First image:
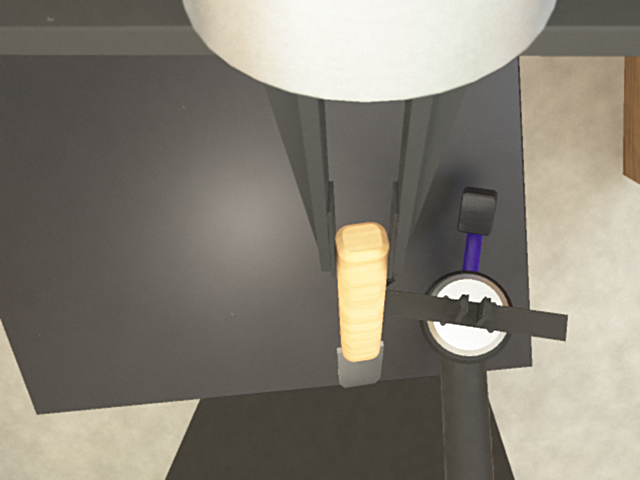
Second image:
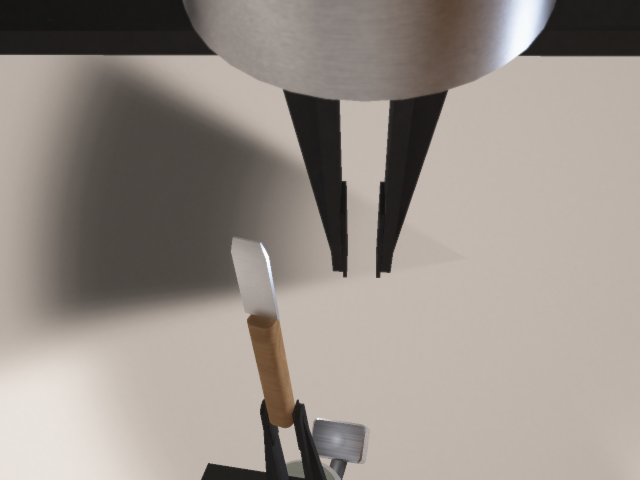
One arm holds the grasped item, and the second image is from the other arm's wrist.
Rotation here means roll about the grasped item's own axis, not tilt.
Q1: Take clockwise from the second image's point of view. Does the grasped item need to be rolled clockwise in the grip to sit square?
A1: no

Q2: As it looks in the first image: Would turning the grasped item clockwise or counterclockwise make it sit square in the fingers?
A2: clockwise

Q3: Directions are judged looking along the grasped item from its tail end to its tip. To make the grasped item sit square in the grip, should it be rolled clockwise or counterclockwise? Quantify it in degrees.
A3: clockwise, 10.9°

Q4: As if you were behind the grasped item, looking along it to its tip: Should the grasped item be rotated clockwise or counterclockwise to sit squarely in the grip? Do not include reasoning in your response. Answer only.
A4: clockwise
